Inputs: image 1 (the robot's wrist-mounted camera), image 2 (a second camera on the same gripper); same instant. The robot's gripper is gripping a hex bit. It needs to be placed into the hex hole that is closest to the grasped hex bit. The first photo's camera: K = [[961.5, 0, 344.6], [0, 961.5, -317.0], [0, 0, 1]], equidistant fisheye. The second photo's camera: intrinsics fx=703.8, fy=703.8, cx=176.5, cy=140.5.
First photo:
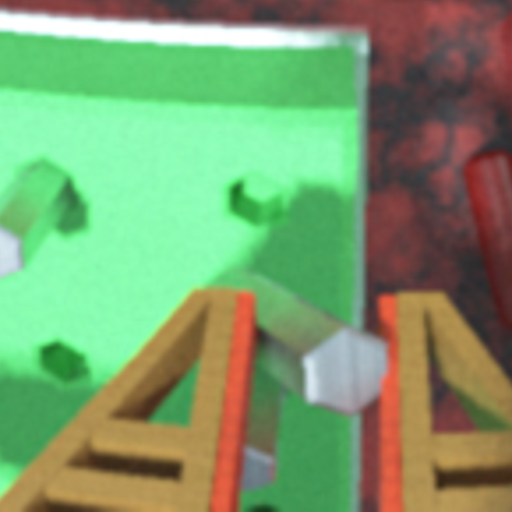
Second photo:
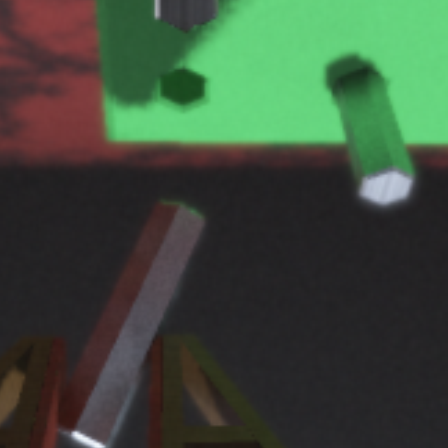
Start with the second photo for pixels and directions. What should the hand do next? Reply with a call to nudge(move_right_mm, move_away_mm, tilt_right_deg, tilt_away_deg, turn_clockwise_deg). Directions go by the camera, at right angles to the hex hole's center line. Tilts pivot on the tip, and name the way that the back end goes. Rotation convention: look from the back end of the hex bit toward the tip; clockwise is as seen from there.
nudge(0.0, 0.0, 24, -18, 0)
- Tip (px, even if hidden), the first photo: (233, 298)
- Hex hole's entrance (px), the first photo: (255, 203)
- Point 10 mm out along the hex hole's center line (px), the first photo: (247, 236)
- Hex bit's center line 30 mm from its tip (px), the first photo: (347, 372)
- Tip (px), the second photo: (183, 213)
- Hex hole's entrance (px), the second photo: (182, 90)
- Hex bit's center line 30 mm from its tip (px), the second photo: (81, 433)
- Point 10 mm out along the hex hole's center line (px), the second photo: (182, 133)
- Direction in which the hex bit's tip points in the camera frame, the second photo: [0.40, -0.81, 0.43]
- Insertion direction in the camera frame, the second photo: [0.00, -0.70, 0.72]
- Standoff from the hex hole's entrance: 26 mm
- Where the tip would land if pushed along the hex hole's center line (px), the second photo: (182, 90)
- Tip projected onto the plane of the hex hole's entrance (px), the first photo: (254, 203)
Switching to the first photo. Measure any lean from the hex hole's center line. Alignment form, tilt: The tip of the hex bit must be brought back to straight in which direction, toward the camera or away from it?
The tip must be brought back 22.2° toward the camera.
